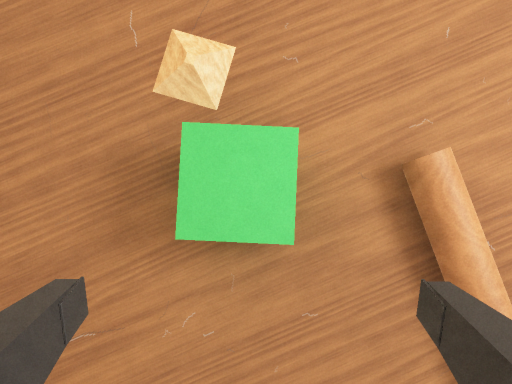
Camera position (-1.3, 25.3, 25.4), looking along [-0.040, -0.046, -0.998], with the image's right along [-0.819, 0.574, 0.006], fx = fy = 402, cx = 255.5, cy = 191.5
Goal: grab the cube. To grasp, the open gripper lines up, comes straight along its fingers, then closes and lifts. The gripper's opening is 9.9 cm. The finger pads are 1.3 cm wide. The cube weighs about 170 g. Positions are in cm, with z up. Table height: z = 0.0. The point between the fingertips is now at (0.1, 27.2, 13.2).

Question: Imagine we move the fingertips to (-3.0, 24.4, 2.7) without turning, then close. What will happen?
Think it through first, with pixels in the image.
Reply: Open fingertips: (181, 186) and (356, 188)
Their height above the table: 2.7 cm
Way in: clear.
The fingers overlap it by 3.5 cm from their tips.
Width at the pads: 5.7 cm
Once gripped, the pads press on it head-on.
Weight: about 170 g
Center of mass: (239, 187)
The pads can hold that.
Answer: It's held firmly, and lifts cleanly.

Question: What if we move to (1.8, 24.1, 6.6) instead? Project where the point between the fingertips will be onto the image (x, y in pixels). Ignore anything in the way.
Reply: (185, 234)

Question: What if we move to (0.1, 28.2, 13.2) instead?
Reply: (271, 323)

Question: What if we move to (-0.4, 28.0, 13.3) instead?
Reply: (280, 310)

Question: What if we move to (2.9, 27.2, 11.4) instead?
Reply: (183, 334)

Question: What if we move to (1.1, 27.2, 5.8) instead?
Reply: (235, 278)

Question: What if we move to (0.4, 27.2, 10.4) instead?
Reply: (246, 286)

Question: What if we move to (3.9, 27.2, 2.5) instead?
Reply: (196, 298)
